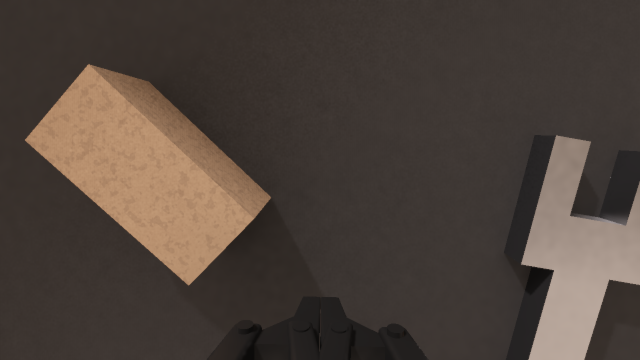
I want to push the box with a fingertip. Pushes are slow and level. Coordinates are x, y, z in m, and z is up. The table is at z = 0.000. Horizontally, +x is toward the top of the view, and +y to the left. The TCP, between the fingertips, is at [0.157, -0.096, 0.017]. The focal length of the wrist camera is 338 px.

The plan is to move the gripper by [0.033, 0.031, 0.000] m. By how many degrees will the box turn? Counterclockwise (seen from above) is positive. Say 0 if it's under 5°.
0

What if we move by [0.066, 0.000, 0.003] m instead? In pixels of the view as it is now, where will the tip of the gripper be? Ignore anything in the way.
[320, 125]

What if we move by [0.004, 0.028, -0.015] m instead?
[246, 290]

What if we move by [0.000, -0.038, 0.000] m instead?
[432, 324]
